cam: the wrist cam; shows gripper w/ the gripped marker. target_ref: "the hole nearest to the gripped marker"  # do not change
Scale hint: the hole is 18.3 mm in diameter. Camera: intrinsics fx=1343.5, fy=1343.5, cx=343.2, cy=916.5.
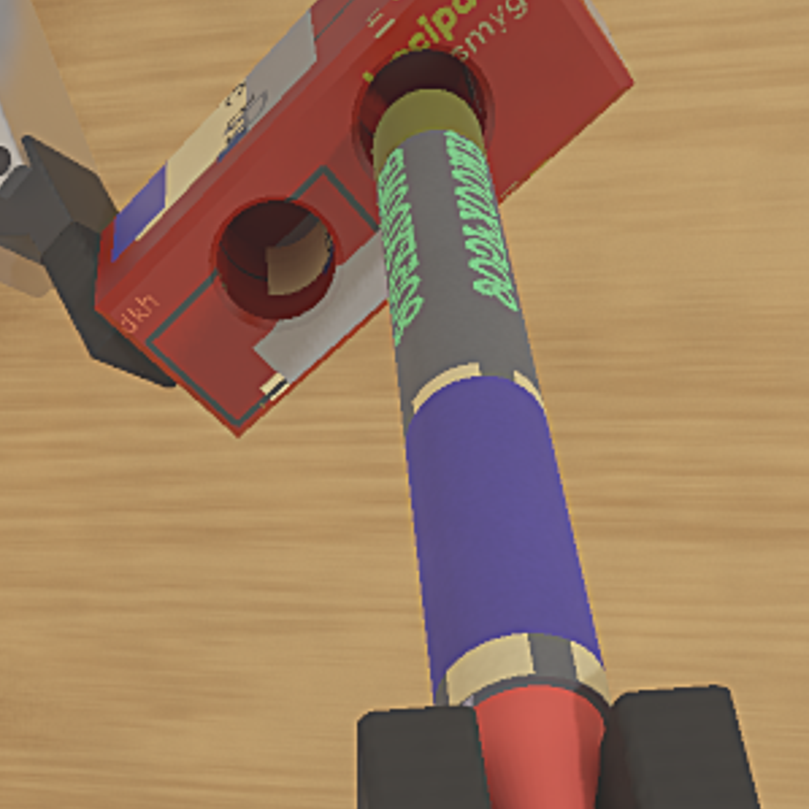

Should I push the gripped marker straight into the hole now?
Yes. It's lined up and straight, so push it straight in.
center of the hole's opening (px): (423,124)
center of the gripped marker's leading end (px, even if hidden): (426,146)
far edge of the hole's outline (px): (438,188)
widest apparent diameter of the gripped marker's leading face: 102 px
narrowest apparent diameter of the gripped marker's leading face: 93 px
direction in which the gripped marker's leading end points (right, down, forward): [-0.04, -0.79, 0.62]
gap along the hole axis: 6.8 mm
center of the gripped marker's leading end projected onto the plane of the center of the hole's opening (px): (421,125)
